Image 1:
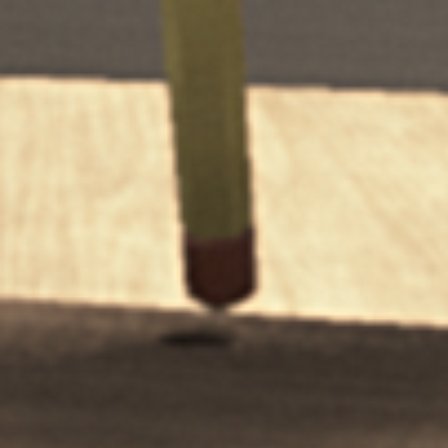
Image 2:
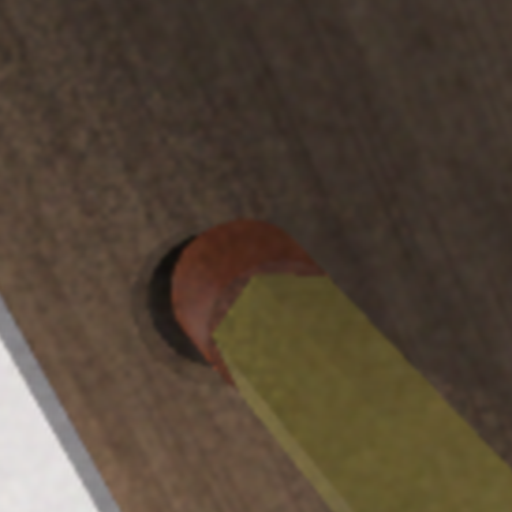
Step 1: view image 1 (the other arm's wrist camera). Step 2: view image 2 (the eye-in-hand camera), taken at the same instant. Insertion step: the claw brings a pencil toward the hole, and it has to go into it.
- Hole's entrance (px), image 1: (193,334)
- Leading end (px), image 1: (222,295)
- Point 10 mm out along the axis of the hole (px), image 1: (197,253)
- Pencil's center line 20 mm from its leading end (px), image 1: (210,141)
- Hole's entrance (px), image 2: (224,306)
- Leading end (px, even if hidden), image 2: (237,281)
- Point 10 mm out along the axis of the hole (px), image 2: (228,367)
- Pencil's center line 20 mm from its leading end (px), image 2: (342,402)
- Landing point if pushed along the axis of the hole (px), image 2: (234,249)
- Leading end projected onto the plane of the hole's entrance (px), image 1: (220,341)
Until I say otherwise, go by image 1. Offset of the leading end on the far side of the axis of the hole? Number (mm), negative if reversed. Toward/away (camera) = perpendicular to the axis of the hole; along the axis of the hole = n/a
-2.5
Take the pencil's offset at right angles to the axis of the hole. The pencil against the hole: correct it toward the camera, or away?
away
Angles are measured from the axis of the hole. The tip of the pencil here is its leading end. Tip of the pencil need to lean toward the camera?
Yes
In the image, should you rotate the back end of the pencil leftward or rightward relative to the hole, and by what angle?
Rightward, 6.1°
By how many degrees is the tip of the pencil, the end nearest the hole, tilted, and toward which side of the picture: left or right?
6.1° to the right
